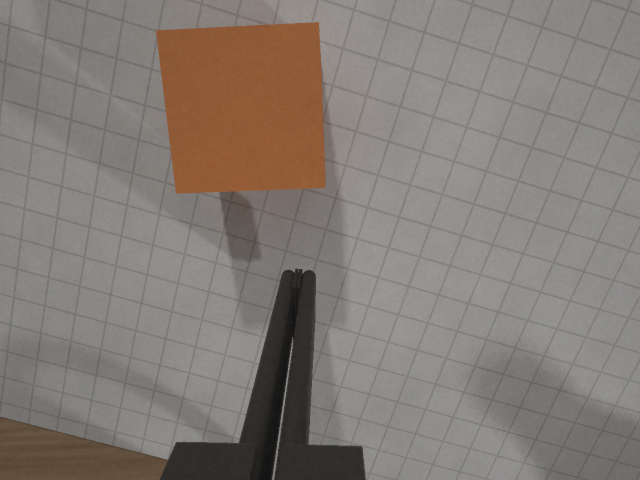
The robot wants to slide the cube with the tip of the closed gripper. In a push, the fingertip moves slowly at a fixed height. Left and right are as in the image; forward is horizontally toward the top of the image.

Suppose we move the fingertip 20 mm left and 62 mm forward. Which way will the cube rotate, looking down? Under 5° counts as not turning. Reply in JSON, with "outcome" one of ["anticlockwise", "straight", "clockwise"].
{"outcome": "clockwise"}

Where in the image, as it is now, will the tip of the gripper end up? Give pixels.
(242, 133)

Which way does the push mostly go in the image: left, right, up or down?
up

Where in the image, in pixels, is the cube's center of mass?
(257, 119)

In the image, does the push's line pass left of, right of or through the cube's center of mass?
Left of it
